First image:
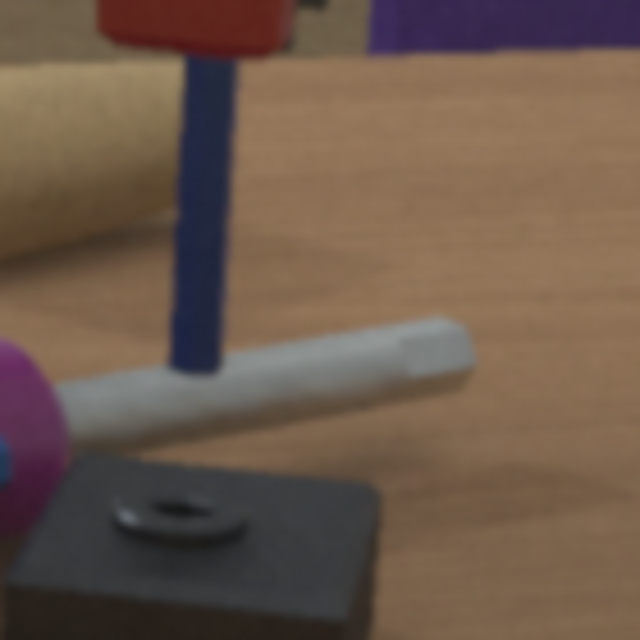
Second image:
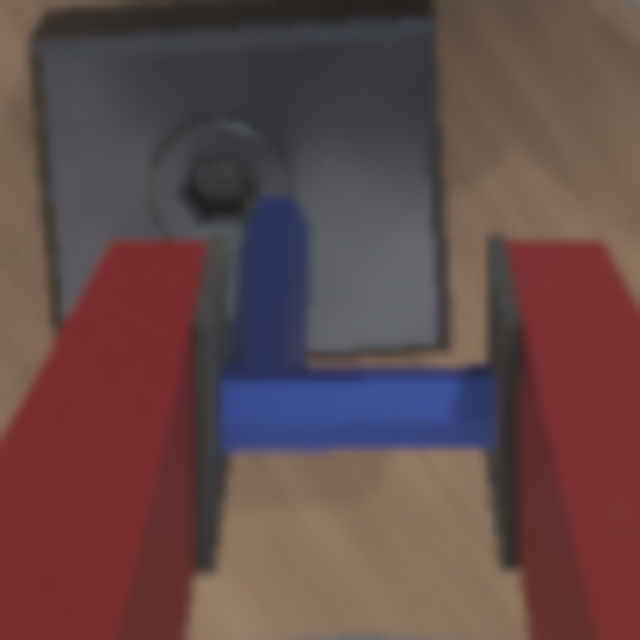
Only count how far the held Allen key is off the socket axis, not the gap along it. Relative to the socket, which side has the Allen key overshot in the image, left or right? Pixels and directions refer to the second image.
Right
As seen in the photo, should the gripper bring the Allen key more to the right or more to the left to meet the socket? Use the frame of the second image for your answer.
It should bring it more to the left.
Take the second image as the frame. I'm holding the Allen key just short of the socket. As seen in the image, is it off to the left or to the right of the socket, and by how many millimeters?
To the right, 4.9 mm
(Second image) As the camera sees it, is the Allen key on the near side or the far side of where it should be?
the near side
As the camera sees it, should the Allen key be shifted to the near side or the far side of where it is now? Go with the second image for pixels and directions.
the far side
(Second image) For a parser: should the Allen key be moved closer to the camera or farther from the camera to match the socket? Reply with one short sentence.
It should be moved farther from the camera.
